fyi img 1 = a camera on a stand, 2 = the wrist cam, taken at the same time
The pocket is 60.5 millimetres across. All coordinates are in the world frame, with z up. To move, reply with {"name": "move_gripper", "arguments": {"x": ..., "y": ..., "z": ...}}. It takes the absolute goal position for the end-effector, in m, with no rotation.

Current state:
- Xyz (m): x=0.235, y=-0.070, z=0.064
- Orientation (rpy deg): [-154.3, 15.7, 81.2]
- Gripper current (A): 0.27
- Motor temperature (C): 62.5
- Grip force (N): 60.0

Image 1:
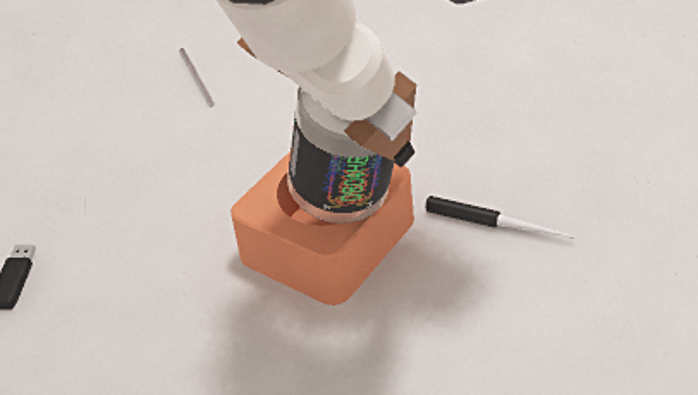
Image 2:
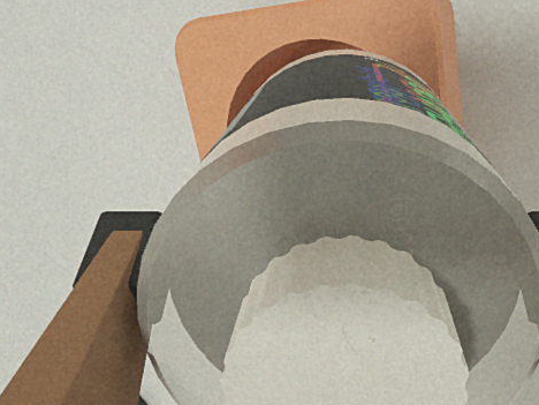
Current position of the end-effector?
x=0.235, y=-0.070, z=0.064

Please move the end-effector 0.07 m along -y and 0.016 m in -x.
{"name": "move_gripper", "arguments": {"x": 0.219, "y": -0.140, "z": 0.064}}
